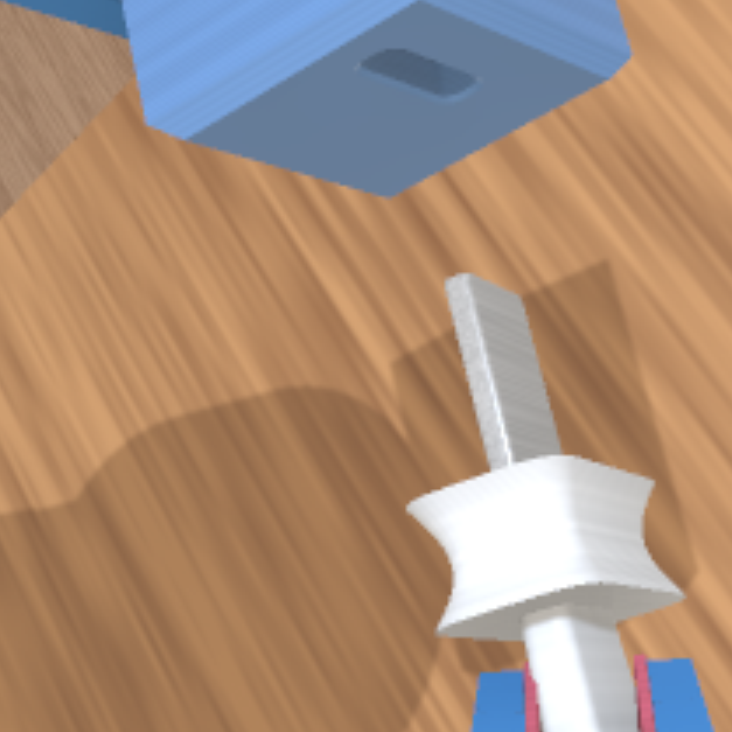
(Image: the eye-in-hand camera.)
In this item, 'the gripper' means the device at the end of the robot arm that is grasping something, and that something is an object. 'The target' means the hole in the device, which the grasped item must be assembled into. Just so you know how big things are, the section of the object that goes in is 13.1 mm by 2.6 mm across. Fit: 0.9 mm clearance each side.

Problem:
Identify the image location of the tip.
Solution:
(483, 288)
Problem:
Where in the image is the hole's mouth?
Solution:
(421, 77)
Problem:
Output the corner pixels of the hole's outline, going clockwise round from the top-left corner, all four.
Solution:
(354, 69), (390, 48), (484, 84), (449, 103)
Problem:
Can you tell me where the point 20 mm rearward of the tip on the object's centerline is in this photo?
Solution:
(535, 493)
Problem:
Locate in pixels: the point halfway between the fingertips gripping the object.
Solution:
(588, 706)
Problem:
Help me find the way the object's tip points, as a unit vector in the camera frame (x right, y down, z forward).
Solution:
[-0.24, -0.92, 0.32]
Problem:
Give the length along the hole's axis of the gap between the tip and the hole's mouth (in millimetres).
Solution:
21.9
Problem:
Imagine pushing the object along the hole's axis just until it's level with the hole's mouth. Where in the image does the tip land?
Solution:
(429, 84)
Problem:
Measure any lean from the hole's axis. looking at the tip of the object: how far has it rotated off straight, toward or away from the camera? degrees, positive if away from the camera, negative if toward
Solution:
-2°
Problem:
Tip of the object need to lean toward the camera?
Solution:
No
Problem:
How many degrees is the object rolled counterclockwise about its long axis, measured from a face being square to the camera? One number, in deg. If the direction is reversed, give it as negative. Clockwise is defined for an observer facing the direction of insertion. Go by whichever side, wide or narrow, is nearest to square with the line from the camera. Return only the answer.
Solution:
+21
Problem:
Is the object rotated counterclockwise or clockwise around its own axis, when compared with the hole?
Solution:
clockwise
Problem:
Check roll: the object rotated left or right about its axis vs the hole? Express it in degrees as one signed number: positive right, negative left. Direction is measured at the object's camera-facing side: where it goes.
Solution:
+12
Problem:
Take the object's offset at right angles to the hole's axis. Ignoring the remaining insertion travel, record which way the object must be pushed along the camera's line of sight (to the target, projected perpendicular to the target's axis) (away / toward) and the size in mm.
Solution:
Toward, 2.0 mm
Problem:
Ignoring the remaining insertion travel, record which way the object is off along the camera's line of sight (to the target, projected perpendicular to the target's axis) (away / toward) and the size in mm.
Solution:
Away, 2.0 mm
